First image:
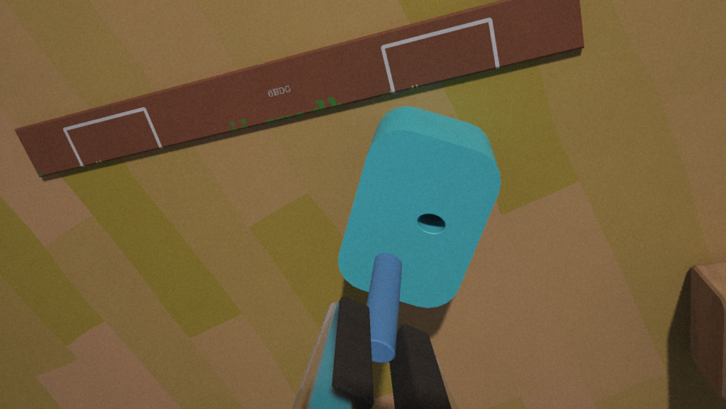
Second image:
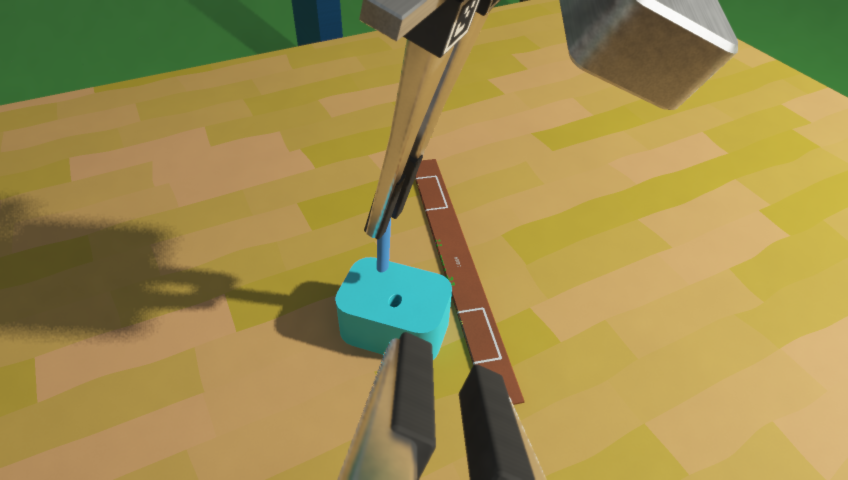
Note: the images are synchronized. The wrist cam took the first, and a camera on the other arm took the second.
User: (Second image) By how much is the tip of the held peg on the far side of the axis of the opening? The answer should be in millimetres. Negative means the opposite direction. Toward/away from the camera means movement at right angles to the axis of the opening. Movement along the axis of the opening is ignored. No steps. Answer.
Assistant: 11.4

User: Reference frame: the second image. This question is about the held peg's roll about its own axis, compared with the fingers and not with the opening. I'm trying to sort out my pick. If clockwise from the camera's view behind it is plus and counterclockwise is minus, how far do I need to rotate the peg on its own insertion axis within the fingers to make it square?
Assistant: 5.6°

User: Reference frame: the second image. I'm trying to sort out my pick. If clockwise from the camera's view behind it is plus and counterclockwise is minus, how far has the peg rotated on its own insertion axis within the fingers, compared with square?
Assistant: -5.6°

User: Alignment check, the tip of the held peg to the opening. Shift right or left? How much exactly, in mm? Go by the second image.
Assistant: 5.3 mm right

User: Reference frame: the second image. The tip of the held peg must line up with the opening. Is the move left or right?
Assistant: right

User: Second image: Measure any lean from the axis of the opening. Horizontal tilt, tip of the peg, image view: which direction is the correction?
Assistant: Right

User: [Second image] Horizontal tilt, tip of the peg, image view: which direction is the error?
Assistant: Left

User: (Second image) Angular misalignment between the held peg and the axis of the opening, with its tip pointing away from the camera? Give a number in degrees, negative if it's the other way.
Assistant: 1.3
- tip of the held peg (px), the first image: [388, 262]
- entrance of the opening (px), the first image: [431, 223]
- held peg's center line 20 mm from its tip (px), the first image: [383, 303]
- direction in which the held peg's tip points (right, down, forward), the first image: [0.11, -0.36, 0.93]
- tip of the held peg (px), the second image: [382, 267]
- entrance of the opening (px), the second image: [395, 300]
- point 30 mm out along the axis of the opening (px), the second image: [394, 256]
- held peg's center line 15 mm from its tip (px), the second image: [383, 245]
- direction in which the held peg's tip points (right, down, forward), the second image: [-0.08, 0.69, 0.72]
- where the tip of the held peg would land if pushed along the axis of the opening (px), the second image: [383, 281]
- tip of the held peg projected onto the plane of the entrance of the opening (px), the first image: [391, 242]

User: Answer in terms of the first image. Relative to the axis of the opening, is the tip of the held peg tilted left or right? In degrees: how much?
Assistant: 0.9 degrees left
